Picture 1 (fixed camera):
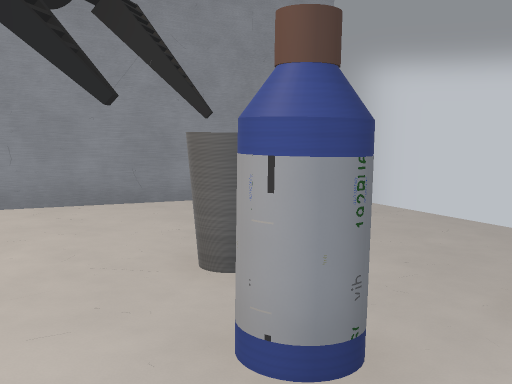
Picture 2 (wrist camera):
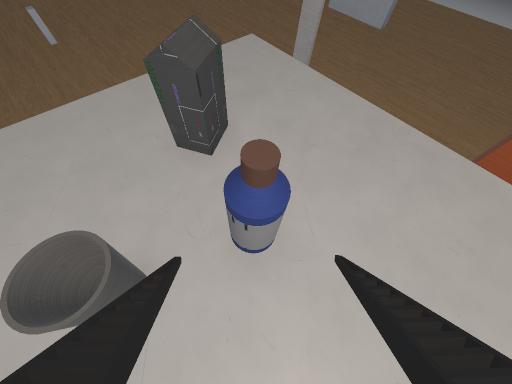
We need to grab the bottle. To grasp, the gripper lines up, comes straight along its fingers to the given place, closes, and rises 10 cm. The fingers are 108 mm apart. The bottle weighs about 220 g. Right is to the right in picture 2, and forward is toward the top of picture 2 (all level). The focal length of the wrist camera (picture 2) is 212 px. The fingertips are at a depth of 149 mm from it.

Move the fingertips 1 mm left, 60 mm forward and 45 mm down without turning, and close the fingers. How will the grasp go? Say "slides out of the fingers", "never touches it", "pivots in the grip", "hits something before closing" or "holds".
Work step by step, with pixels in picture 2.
Open fingertips: [201, 209] and [306, 209]
Their height above the table: 63 mm
Way in: clear.
The fingers overlap it by 41 mm from their tips.
Width at the pads: 57 mm
Once gripped, the pads press on it head-on.
Weight: about 220 g
Center of mass: [255, 209]
The pads can hold that.
Answer: holds

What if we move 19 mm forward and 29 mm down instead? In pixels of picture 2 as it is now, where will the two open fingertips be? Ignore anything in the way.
[194, 244] and [318, 244]

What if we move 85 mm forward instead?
[198, 162] and [317, 163]
